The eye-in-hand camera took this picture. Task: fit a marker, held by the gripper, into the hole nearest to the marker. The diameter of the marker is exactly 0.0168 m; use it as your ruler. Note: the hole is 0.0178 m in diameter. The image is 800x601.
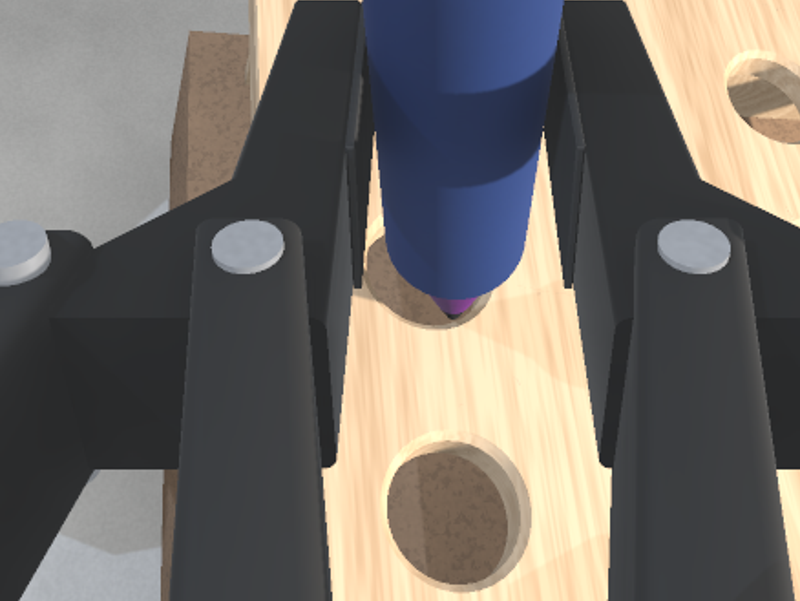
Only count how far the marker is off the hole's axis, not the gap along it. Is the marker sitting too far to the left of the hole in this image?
No
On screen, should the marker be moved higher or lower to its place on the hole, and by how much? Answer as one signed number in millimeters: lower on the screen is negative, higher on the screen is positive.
+7.5 mm
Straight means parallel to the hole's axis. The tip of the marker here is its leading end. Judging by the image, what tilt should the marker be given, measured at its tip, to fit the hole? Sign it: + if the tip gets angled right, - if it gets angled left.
-16°
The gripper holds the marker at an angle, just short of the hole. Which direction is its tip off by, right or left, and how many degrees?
Right, 16 degrees
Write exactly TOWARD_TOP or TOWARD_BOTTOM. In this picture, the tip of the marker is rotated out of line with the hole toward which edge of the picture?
TOWARD_TOP
